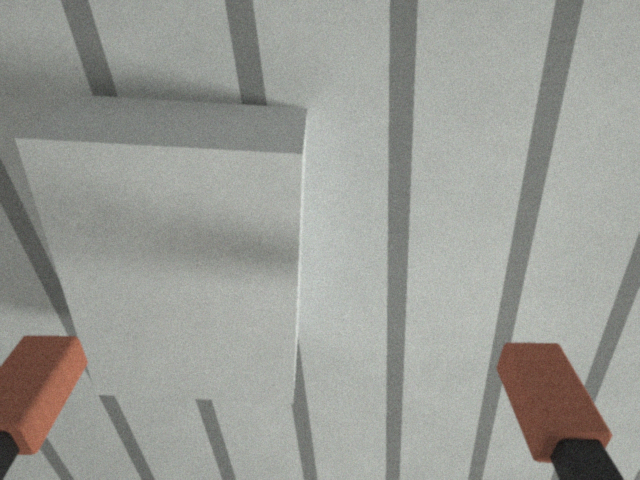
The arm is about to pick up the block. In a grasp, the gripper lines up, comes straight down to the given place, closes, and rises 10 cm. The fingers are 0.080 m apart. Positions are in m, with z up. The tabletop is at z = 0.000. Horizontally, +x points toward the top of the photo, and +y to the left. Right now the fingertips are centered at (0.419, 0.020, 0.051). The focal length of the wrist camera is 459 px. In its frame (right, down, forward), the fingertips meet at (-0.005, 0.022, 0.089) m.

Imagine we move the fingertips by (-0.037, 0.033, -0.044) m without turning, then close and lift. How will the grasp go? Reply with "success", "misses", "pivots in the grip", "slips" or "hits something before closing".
success
